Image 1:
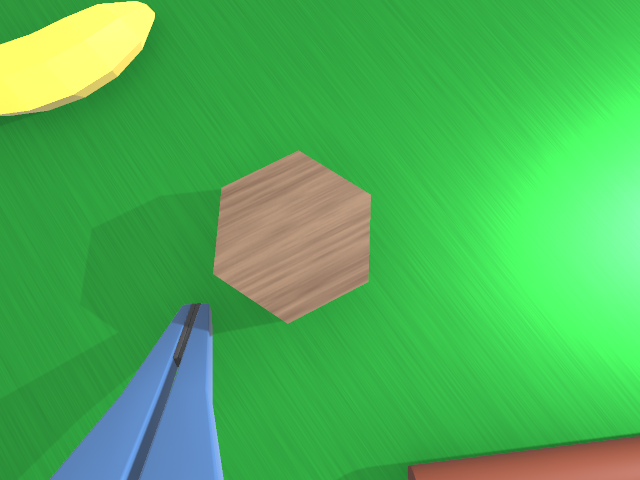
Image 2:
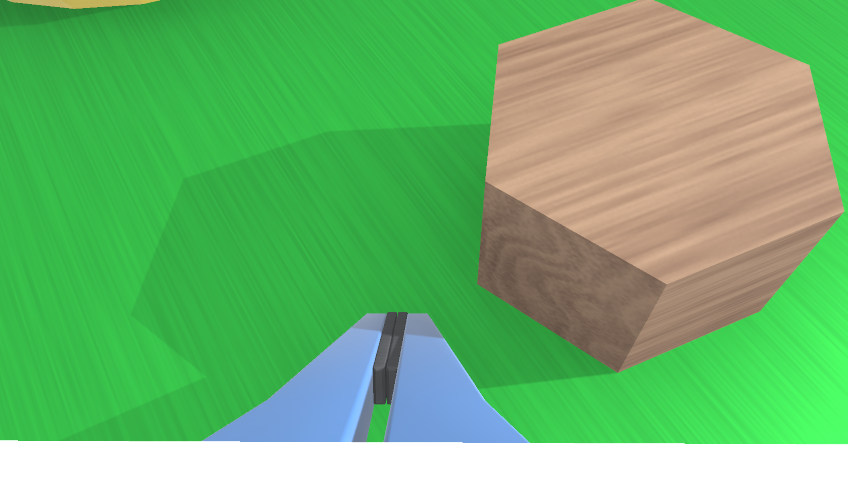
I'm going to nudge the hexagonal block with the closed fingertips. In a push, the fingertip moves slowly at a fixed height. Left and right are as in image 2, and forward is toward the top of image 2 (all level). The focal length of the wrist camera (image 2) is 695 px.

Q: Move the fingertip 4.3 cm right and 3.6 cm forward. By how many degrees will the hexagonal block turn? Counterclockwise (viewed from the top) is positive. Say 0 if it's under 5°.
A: -21

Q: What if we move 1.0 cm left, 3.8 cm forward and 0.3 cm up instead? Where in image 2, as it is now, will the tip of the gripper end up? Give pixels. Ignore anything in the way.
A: [361, 179]

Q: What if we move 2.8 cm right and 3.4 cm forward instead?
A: [518, 198]
